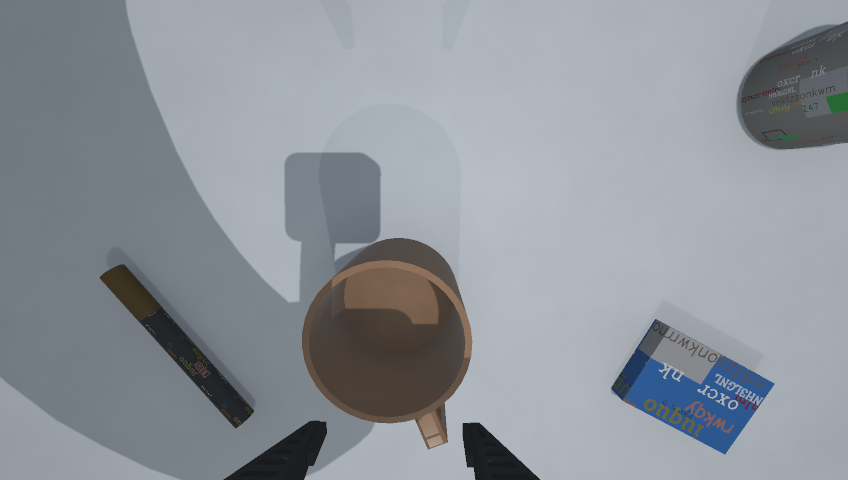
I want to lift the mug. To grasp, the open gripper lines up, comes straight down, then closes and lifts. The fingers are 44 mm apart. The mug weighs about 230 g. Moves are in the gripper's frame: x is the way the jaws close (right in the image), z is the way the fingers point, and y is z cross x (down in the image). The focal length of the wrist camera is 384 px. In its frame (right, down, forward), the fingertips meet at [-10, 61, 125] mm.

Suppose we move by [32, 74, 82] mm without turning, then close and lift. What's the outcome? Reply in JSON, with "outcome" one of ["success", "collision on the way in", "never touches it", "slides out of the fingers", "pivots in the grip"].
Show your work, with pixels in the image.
Open fingertips: [424, 459] and [502, 460]
Their height above the table: 71 mm
Way in: clear.
Between the pads: nothing. They close 6 mm to the side of it.
Answer: {"outcome": "never touches it"}

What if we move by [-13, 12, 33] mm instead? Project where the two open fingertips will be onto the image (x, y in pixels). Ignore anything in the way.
[317, 404] and [423, 405]

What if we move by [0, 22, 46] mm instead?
[354, 409] and [452, 410]
